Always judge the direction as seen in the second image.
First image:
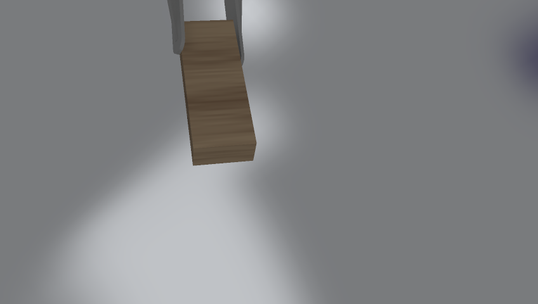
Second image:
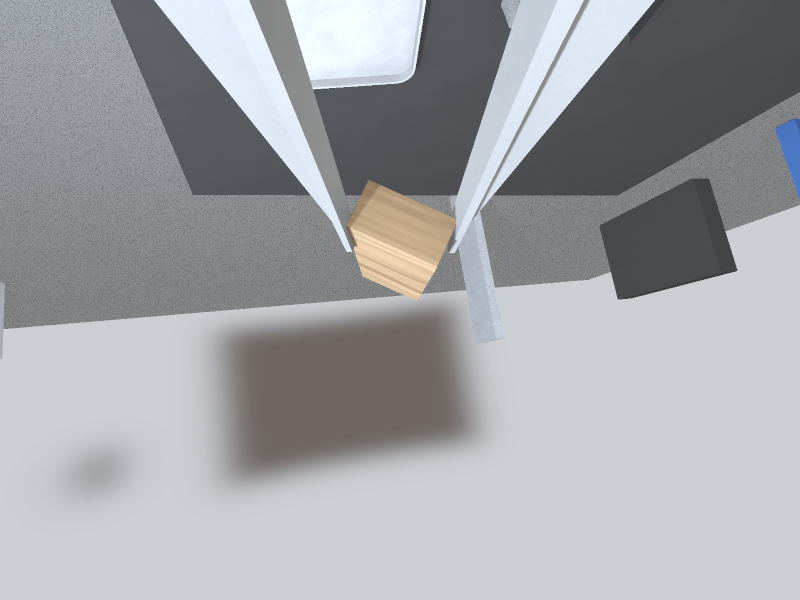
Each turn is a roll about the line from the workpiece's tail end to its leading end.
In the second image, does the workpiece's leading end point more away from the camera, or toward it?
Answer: Away
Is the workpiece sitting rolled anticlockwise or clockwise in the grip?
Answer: Clockwise
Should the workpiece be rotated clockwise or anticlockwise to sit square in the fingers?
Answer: Anticlockwise
